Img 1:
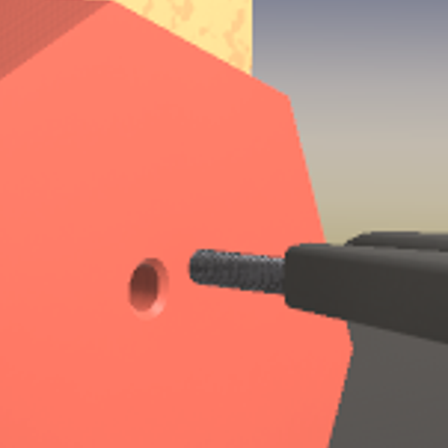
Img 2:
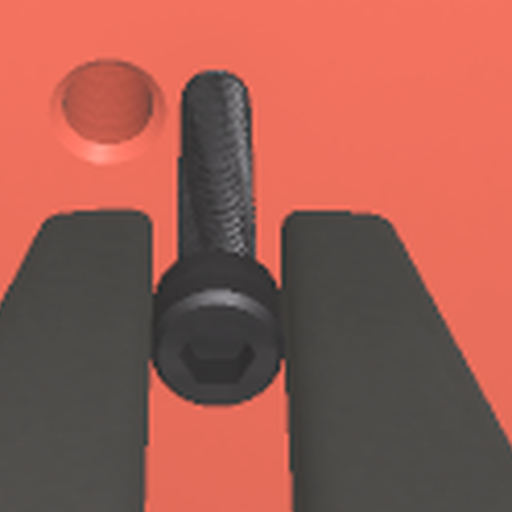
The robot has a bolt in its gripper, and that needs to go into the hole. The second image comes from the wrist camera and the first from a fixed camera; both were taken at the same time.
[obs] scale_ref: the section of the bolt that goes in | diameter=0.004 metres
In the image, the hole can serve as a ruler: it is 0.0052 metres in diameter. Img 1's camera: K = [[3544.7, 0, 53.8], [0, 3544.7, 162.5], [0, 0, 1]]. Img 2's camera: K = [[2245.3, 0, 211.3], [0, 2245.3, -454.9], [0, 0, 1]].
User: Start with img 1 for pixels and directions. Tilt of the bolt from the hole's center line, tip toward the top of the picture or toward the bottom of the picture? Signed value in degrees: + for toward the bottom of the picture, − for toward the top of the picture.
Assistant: +0.8
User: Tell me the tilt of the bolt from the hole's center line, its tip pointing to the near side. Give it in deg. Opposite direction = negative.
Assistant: -1.3
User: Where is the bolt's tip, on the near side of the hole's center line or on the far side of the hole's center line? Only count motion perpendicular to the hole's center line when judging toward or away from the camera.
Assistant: far side
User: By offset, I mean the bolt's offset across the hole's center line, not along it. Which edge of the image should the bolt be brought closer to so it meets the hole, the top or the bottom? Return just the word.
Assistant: bottom
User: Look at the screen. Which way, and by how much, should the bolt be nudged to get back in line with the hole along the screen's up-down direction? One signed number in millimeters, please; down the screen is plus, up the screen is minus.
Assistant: +3 mm
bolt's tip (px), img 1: (199,266)
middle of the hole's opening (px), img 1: (149,288)
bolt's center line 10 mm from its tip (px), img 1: (271,275)
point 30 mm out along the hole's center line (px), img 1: (376,321)
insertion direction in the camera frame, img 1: [-0.75, -0.09, 0.66]
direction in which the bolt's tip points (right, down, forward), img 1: [-0.73, -0.07, 0.68]
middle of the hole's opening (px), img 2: (107,111)
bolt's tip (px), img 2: (215,99)
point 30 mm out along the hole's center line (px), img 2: (91,476)
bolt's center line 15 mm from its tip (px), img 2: (216,255)
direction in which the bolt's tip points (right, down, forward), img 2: [0.00, -0.27, 0.96]
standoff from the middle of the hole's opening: 0.2 cm
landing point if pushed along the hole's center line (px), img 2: (214,81)
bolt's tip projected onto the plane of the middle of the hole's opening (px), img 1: (185,264)
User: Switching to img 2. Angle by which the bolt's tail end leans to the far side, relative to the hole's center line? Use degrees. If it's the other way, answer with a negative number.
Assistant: -1.1
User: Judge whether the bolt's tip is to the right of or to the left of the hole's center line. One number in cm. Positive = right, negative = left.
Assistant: +0.6
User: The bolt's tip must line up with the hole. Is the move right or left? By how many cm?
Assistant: left, 0.6 cm
